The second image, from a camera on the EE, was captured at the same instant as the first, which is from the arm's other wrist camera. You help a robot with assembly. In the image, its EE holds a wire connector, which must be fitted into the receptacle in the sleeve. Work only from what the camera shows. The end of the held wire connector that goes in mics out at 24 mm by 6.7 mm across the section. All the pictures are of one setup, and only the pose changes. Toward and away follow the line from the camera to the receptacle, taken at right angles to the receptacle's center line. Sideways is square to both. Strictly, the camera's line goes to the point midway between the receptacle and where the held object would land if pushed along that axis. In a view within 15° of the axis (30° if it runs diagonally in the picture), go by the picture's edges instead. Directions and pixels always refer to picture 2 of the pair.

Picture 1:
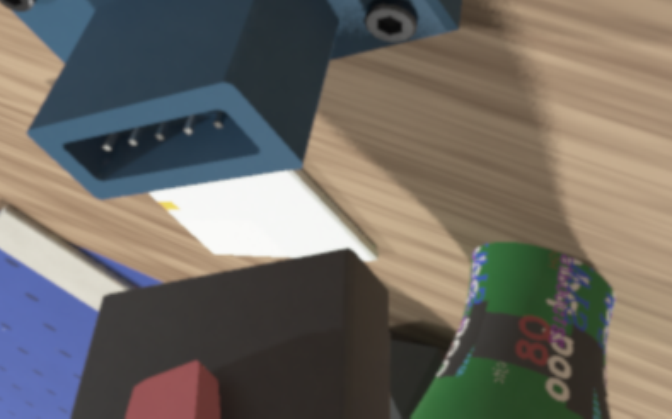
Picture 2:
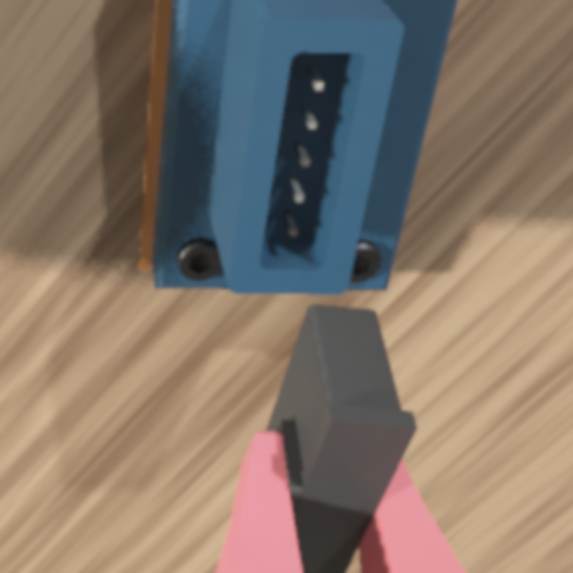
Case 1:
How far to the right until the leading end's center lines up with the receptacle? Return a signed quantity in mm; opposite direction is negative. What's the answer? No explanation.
8

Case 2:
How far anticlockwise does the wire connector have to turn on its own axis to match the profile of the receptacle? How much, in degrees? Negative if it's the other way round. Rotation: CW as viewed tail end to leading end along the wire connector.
4.0

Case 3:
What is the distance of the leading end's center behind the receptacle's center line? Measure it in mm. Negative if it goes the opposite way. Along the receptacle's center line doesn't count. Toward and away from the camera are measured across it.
15

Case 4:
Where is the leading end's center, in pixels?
(310, 393)

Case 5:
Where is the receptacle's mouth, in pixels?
(308, 168)

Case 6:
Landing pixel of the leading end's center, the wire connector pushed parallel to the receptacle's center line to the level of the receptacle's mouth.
(282, 307)

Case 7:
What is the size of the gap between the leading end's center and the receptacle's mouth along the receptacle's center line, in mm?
17 mm

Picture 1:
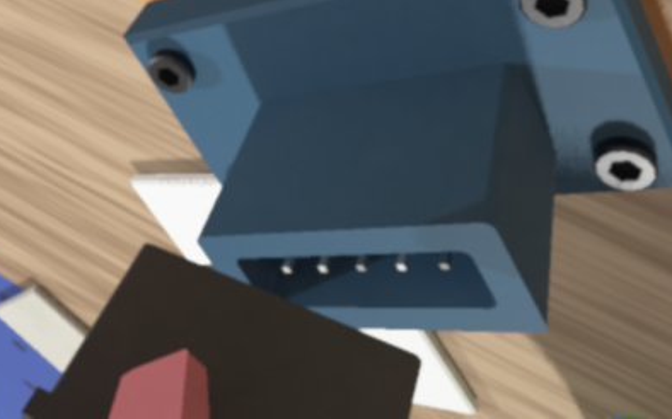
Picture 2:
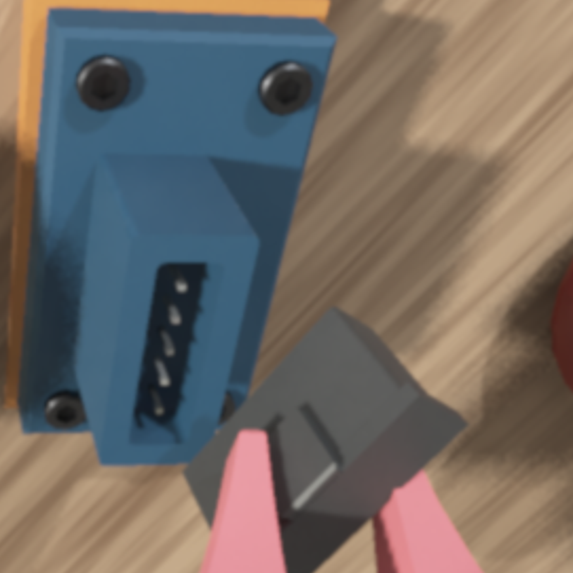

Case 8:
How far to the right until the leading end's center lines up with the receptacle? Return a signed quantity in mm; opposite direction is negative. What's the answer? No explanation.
-8

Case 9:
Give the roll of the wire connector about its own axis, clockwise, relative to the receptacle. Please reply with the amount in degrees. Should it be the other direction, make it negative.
31.3

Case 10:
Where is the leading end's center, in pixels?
(274, 403)

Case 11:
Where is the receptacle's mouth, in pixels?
(173, 359)

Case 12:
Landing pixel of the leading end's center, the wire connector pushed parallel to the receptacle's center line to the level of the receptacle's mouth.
(246, 349)

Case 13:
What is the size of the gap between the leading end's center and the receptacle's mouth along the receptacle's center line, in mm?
10 mm
